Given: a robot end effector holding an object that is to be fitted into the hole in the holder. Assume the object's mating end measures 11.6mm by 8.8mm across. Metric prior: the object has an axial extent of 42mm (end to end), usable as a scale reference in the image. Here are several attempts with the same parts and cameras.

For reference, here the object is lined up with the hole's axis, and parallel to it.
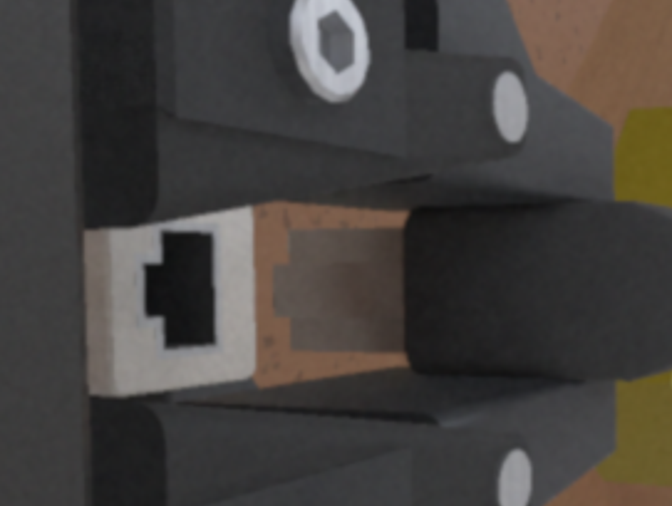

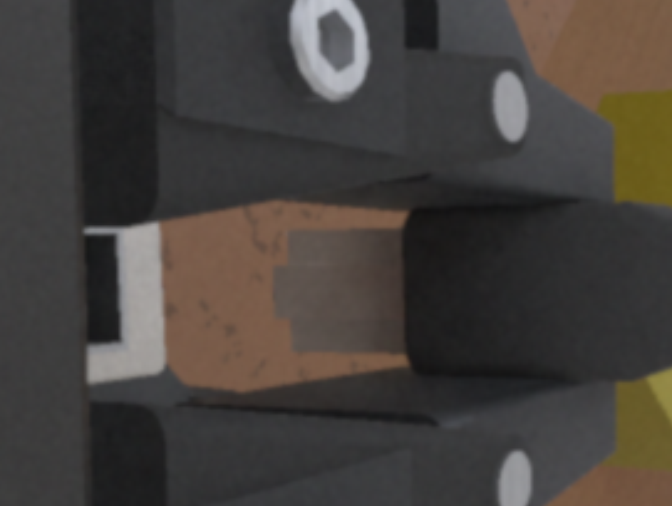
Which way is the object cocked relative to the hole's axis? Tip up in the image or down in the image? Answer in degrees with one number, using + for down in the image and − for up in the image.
0
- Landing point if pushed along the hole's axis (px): (91, 289)
